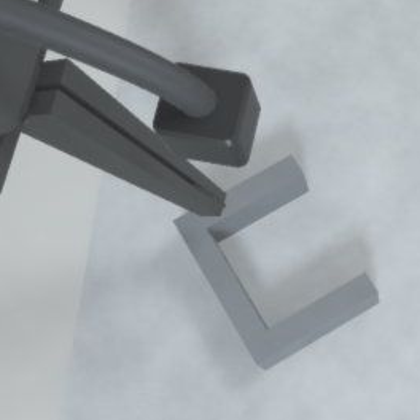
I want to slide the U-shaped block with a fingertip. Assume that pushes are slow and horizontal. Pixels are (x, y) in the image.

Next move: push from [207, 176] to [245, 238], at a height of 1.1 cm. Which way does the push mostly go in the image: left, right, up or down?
down

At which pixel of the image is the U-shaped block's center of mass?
[263, 271]

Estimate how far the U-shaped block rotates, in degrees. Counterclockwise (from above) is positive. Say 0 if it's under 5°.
0
